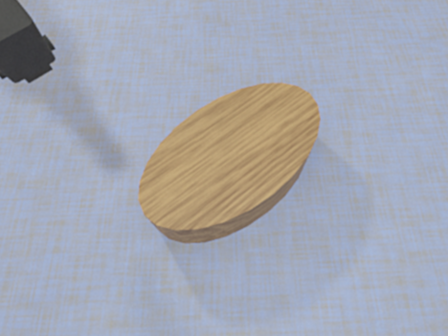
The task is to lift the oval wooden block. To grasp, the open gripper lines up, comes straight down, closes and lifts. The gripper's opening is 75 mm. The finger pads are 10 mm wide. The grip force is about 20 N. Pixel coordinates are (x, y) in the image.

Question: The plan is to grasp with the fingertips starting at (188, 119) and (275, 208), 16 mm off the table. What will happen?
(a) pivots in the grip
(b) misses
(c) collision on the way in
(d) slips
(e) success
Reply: e
